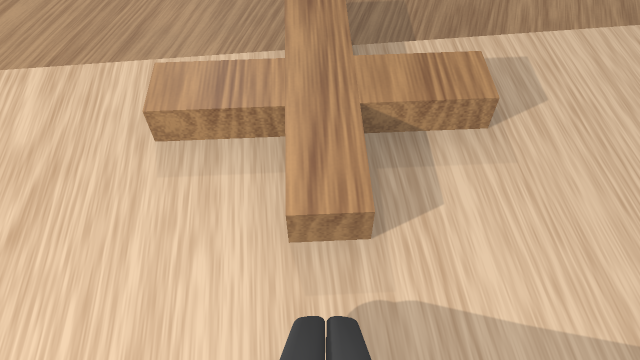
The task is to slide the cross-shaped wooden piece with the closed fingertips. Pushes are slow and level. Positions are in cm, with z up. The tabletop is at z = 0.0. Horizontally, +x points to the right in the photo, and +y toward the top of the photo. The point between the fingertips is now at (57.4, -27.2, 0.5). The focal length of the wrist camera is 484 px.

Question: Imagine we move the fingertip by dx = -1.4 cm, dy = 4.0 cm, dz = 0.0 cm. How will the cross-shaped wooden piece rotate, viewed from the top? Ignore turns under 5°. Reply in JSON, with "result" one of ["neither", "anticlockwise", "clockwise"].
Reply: {"result": "clockwise"}

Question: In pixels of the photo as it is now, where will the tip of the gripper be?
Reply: (265, 165)

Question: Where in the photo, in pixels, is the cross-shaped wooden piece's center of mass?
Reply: (320, 95)

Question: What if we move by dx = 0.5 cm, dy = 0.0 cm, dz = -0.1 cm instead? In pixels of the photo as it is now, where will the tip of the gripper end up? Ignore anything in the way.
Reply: (352, 334)

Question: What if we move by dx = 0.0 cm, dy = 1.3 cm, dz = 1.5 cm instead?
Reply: (325, 230)

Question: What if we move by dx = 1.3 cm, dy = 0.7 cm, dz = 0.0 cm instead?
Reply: (390, 297)
